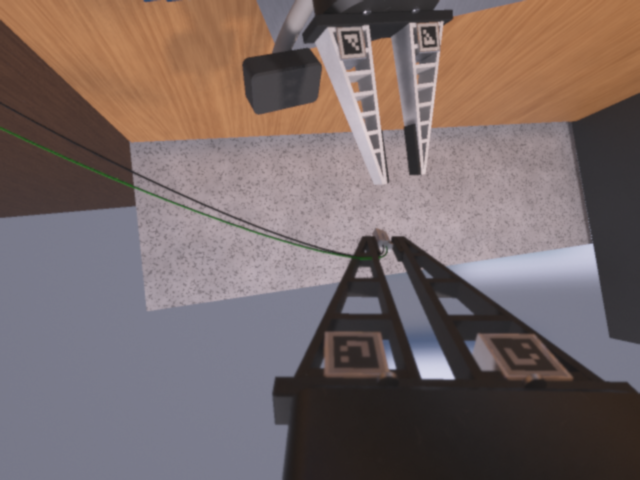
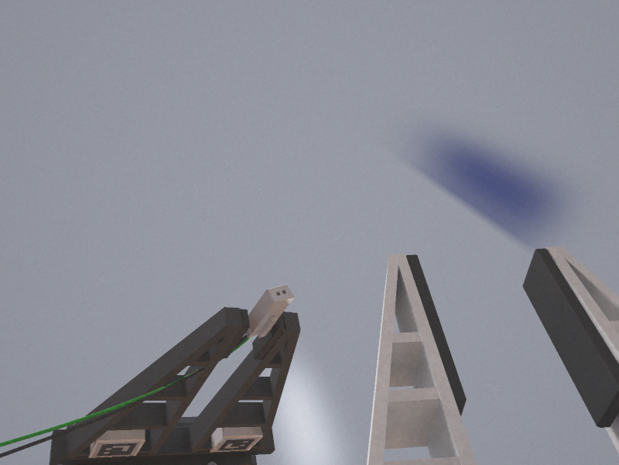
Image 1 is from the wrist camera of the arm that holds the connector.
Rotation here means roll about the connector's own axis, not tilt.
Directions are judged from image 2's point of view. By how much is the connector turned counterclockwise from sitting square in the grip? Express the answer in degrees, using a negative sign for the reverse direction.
22
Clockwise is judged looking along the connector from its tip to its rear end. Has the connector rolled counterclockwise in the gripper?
yes
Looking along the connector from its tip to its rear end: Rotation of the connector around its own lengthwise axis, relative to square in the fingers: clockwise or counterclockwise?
counterclockwise
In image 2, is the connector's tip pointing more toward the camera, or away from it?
toward
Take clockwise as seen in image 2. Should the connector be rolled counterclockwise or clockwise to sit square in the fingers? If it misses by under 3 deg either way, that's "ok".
clockwise
